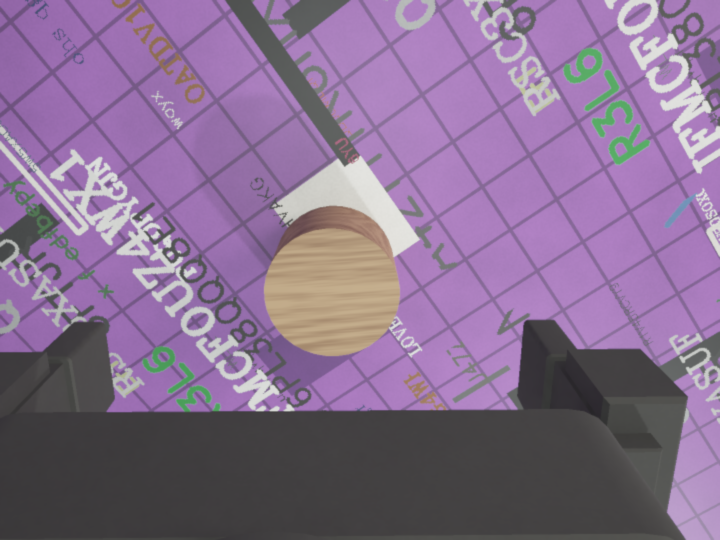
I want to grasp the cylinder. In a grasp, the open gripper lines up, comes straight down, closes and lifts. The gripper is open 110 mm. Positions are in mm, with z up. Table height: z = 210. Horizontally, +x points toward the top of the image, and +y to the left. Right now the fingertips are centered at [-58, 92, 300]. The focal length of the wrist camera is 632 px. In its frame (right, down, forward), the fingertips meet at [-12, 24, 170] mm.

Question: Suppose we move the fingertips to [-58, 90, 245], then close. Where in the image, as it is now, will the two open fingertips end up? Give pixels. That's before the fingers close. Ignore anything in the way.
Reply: [175, 291] and [487, 290]

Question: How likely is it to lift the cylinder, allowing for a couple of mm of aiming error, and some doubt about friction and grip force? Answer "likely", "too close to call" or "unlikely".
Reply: too close to call

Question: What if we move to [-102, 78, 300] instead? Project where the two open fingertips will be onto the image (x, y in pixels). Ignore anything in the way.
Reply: [178, 498] and [556, 495]

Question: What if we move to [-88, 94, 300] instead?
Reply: [119, 457] and [506, 454]

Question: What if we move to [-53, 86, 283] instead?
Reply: [152, 317] and [528, 316]

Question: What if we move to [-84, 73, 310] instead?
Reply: [182, 466] and [593, 463]
